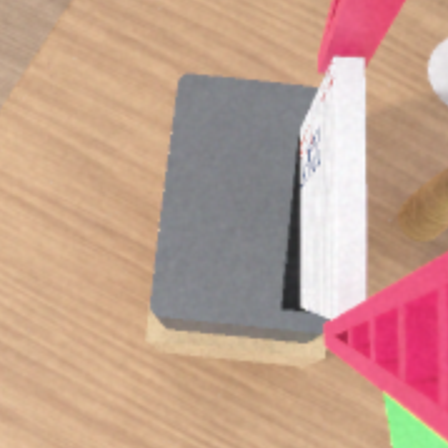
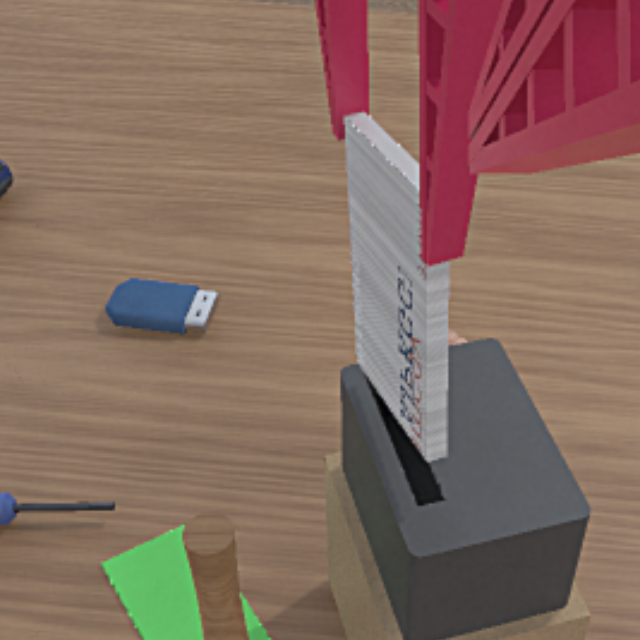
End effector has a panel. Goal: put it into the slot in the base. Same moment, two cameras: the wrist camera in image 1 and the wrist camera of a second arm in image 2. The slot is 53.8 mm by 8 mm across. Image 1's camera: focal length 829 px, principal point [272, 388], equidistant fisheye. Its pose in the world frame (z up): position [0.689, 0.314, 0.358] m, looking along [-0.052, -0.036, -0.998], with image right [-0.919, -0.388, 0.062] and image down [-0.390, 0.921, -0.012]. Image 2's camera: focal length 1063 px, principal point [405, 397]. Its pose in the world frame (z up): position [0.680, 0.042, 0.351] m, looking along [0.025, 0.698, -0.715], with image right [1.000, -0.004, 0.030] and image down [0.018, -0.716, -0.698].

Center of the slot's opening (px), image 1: [303, 221]
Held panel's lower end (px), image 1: [311, 217]
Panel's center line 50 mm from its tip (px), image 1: [332, 201]
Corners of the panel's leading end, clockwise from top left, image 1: [300, 128], [321, 129], [321, 307], [301, 307]
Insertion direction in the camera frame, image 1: [-0.06, 0.01, 1.00]
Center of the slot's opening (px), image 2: [403, 434]
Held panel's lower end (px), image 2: [399, 406]
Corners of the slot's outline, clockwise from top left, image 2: [365, 375], [389, 371], [444, 499], [418, 505]
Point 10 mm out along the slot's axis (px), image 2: [404, 411]
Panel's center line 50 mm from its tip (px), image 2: [395, 256]
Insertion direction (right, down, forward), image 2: [-0.03, 0.70, 0.72]
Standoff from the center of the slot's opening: 11 mm
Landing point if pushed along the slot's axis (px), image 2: [398, 432]
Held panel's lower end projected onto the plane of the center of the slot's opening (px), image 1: [307, 225]
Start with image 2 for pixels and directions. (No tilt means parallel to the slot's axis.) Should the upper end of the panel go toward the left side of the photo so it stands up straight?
No
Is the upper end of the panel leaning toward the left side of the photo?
Yes
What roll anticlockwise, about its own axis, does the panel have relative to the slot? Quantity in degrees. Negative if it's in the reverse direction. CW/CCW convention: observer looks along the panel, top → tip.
+6
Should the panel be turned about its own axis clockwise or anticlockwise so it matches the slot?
Clockwise
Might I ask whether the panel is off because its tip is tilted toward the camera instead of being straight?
Yes
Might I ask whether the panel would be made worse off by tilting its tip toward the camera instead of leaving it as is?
Yes
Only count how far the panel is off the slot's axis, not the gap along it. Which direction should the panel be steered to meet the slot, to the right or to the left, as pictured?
It should be steered to the right.
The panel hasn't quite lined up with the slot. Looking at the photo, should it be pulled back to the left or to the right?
It should be pulled back to the right.
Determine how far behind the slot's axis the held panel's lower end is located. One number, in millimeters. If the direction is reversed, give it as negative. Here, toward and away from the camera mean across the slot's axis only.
+1
